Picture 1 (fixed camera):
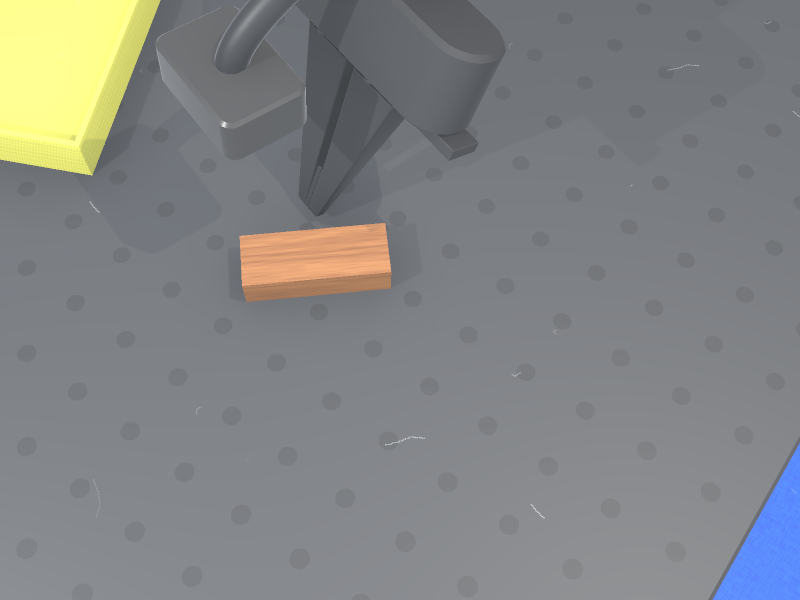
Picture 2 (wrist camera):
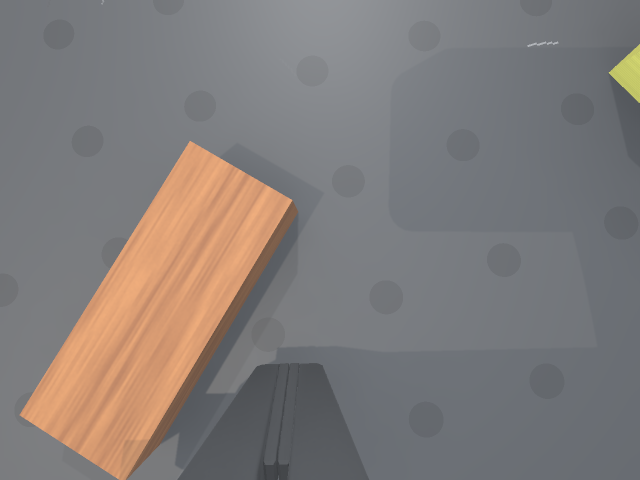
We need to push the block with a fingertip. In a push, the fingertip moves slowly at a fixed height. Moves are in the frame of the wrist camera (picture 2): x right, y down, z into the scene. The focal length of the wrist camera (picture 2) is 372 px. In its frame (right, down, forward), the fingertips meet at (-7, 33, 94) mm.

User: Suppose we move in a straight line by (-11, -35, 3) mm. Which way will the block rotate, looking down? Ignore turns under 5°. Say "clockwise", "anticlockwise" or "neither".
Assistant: anticlockwise
